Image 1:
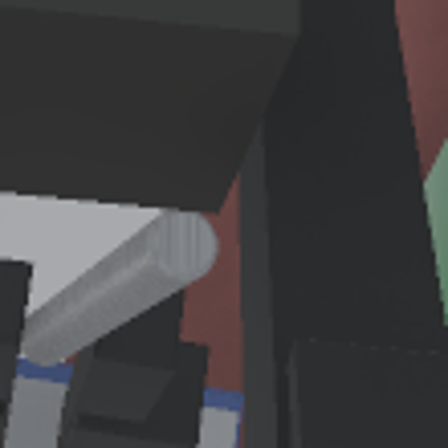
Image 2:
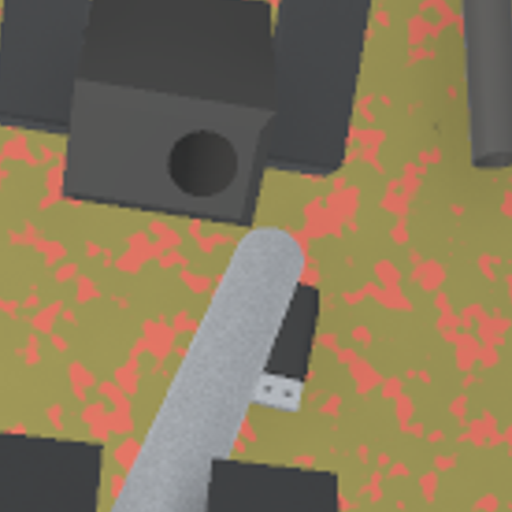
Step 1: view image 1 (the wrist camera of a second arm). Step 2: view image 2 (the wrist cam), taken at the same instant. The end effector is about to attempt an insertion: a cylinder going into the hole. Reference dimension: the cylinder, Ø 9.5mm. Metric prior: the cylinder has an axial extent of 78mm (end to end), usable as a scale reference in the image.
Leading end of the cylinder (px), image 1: [185, 242]
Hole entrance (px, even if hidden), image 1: [130, 129]
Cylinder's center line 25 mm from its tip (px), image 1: [129, 280]
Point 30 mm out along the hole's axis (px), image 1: [113, 207]
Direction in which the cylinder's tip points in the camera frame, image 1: [0.24, -0.29, -0.93]
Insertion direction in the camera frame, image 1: [0.03, -0.34, -0.94]
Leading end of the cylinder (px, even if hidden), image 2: [271, 256]
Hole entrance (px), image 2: [202, 164]
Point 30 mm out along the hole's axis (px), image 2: [199, 255]
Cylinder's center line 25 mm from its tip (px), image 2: [232, 345]
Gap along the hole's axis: 32.5 mm
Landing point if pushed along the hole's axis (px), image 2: [266, 156]
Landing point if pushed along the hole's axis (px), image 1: [215, 163]
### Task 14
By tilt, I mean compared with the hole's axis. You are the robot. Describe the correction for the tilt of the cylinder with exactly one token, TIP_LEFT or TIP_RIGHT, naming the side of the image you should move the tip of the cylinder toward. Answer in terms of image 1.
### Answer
TIP_LEFT
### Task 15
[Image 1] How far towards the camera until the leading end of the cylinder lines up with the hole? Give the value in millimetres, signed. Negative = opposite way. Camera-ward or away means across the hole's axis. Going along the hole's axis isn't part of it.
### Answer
-0.9
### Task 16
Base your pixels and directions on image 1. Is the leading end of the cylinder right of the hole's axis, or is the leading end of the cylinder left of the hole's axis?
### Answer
Right
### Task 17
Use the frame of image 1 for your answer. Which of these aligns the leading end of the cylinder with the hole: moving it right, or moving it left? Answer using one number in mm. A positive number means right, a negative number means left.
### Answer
-9.9
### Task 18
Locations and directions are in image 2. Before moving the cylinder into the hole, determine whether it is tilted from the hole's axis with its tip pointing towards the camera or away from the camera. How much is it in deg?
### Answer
1° away
